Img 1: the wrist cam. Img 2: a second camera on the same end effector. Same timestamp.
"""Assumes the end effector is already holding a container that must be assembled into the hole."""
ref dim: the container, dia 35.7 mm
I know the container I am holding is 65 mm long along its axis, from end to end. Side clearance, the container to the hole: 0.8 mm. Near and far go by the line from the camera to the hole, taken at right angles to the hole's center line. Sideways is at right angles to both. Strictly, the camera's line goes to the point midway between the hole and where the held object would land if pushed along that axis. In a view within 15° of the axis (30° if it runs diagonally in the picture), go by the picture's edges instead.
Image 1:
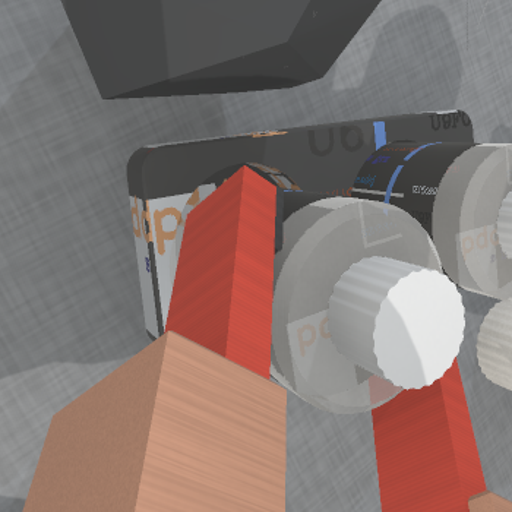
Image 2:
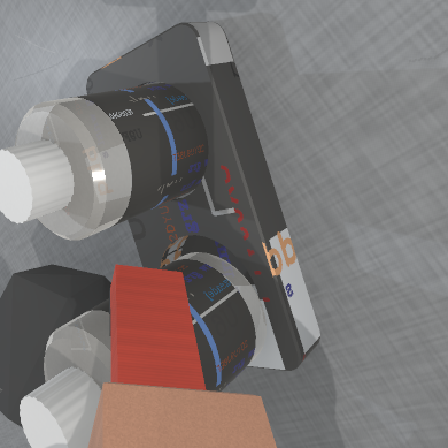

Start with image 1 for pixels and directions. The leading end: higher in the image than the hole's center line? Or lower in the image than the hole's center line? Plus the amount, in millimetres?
lower, 4.8 mm
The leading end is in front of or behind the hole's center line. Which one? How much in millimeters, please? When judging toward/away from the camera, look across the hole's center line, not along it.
in front, 1.6 mm
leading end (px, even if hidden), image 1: [238, 257]
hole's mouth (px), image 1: [248, 239]
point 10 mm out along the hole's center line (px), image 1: [267, 245]
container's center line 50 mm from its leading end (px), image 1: [362, 306]
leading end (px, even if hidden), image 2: [216, 305]
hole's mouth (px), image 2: [206, 292]
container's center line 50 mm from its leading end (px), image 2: [95, 397]
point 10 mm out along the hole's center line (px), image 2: [186, 306]
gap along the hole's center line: 1.4 mm
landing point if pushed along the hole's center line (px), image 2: [218, 303]
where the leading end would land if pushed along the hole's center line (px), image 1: [236, 256]
